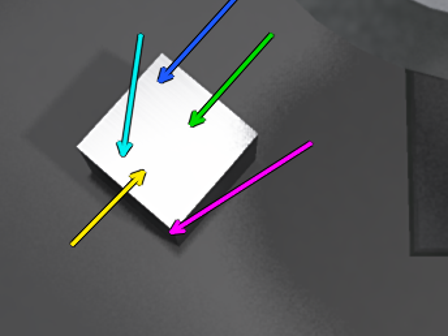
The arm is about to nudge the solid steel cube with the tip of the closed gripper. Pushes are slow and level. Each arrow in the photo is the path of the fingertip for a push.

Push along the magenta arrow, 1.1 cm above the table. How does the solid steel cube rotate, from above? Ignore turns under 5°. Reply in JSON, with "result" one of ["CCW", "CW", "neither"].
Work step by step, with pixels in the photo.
The push goes from (310, 143) to (172, 232).
In the photo, it goes mostly left.
The center of mass is at (170, 153). Projected to the push's height, it's at (172, 159).
The push's line passes below the center of mass.
Pushing left, below the center of mass, turns it clockwise.
Answer: {"result": "CW"}
